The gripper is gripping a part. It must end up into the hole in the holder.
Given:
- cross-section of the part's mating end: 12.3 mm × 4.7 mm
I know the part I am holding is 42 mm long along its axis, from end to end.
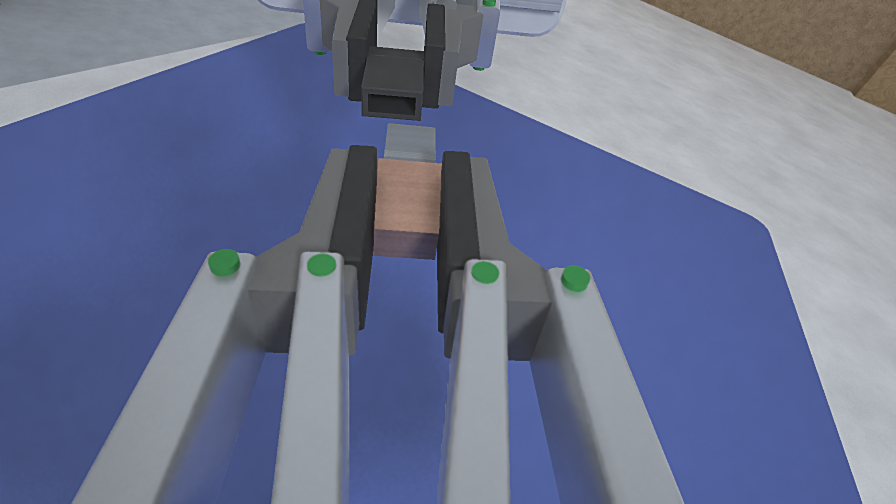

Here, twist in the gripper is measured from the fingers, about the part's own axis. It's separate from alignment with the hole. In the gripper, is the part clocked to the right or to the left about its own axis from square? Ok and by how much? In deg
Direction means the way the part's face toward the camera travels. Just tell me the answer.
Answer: Right, 2°
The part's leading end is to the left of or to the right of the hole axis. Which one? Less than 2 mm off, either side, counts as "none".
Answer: Right
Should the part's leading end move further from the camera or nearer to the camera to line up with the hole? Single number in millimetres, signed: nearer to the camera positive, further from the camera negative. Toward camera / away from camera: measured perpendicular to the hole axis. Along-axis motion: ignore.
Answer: 2
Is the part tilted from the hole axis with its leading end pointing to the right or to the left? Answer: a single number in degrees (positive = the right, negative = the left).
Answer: 0
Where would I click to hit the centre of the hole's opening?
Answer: (391, 104)
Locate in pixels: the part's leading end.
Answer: (411, 132)
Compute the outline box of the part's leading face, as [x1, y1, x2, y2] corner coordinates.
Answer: [388, 123, 434, 142]
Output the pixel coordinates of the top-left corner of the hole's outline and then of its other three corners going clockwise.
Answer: (367, 93), (416, 97), (414, 115), (367, 111)
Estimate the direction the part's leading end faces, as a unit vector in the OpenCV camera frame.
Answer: [-0.02, -0.70, 0.72]
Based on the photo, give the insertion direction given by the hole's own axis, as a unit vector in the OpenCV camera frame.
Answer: [-0.02, -0.70, 0.72]
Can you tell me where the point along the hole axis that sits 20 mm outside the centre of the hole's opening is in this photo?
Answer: (387, 145)
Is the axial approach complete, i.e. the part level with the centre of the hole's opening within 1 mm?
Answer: No
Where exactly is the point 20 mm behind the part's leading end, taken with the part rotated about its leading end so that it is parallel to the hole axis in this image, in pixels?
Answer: (408, 178)
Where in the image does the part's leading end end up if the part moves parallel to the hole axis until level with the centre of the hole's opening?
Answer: (412, 112)
